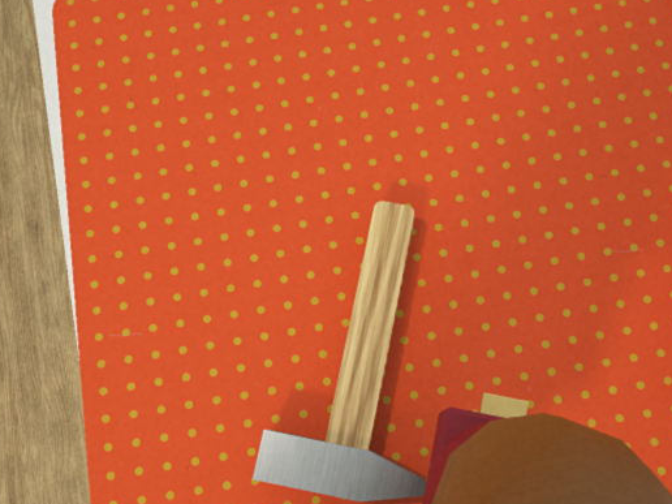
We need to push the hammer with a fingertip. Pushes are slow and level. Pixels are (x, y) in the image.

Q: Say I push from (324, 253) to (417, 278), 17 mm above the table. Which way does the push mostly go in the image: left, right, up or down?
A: right

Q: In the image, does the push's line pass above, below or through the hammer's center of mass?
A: Above it

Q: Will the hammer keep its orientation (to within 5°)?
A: No
